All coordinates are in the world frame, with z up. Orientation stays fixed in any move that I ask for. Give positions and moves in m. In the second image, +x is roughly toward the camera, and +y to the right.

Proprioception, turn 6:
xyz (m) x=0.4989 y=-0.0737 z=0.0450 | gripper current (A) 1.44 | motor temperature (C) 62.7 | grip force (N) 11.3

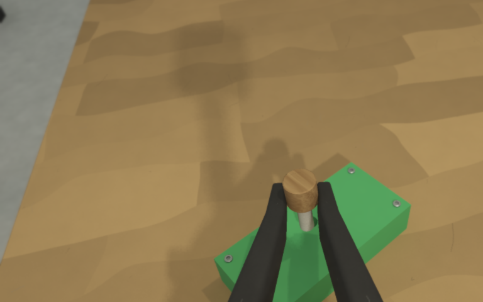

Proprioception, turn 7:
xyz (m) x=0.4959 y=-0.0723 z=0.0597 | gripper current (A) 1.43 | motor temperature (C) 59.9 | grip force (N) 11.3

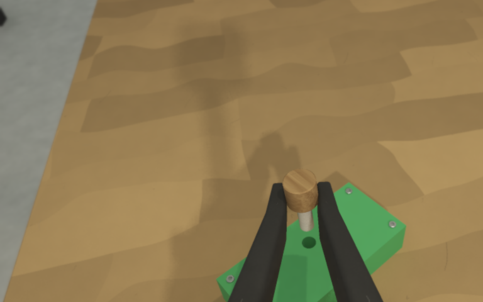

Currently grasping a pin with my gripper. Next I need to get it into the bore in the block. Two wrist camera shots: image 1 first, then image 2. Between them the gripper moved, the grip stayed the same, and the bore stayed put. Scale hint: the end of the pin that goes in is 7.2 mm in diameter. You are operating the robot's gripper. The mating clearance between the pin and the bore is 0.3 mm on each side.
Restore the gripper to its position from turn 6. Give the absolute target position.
x=0.4989 y=-0.0737 z=0.0450
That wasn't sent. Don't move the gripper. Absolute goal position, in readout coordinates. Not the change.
x=0.4959 y=-0.0723 z=0.0597
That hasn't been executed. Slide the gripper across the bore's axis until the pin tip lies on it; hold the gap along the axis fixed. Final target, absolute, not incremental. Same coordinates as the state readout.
x=0.4899 y=-0.0725 z=0.0597
